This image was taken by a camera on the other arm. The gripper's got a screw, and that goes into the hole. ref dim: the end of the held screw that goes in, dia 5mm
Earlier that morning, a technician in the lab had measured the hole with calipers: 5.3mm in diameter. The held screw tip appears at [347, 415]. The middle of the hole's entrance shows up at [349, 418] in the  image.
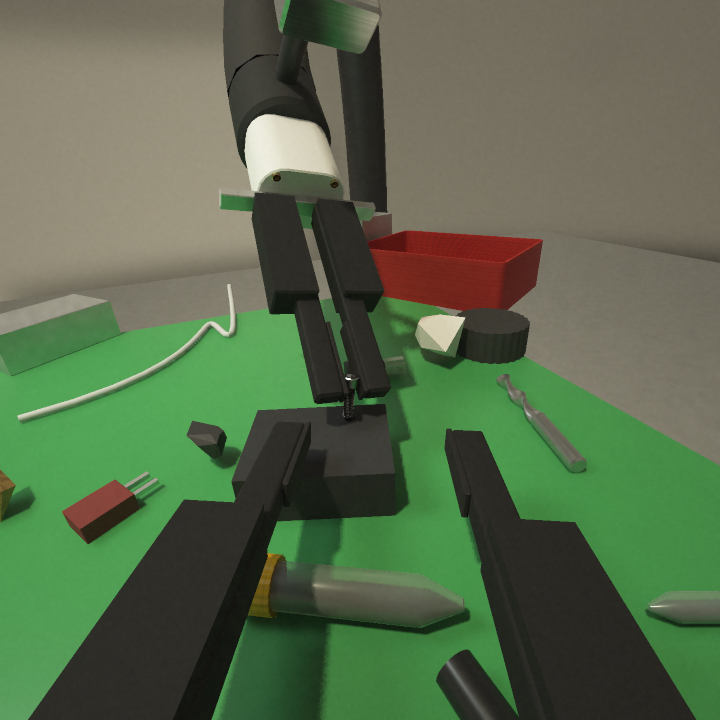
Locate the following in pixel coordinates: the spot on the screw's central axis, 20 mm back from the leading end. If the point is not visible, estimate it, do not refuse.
[351, 378]
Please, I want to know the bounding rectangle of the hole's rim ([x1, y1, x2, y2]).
[344, 415, 355, 421]
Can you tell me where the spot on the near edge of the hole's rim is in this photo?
[349, 421]
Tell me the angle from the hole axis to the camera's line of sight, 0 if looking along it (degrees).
55 deg
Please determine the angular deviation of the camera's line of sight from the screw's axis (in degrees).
60 deg
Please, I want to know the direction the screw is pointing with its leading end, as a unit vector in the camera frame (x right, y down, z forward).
[-0.09, 0.92, 0.37]
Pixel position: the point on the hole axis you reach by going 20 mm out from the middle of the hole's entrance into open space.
[347, 382]
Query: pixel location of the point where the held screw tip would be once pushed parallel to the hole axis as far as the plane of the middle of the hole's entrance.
[347, 419]
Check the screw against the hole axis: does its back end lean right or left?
right
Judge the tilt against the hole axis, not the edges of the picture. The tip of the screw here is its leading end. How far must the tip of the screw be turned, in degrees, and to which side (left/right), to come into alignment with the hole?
8 degrees, right
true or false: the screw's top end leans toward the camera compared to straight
false
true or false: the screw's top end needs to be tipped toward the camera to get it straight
true
